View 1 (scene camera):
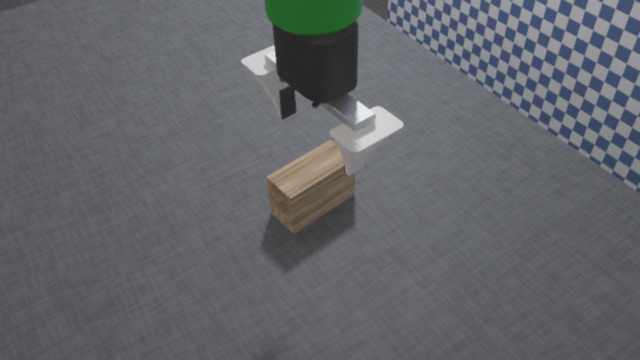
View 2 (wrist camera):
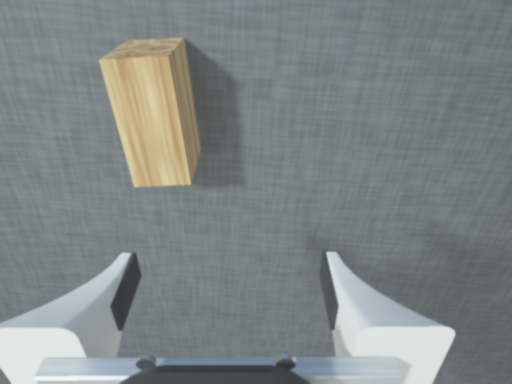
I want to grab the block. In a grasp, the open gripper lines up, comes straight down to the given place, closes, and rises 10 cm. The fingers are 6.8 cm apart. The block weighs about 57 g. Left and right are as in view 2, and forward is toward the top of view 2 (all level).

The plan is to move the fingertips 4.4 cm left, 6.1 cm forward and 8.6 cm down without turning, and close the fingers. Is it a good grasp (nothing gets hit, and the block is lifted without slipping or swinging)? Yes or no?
Yes

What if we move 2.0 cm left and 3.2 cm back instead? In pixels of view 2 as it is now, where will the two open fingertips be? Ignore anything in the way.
(104, 318) and (264, 317)

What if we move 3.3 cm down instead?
(158, 211) and (309, 211)

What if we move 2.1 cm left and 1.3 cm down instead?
(96, 240) and (264, 239)
